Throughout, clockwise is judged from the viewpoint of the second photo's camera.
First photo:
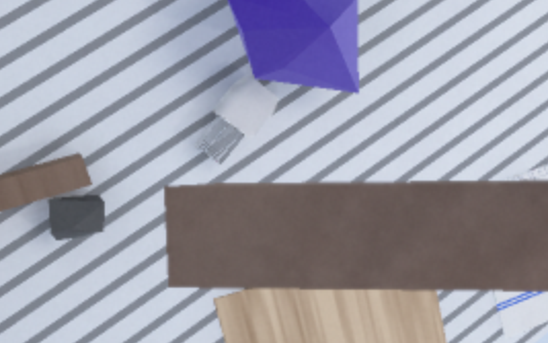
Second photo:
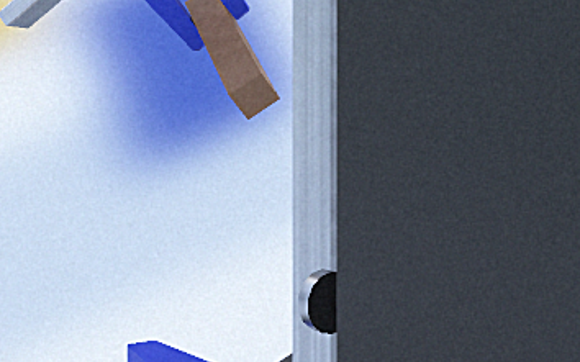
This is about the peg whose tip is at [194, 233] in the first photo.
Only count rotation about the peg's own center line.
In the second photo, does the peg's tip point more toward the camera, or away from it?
Toward
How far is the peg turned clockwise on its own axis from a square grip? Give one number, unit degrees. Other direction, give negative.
4
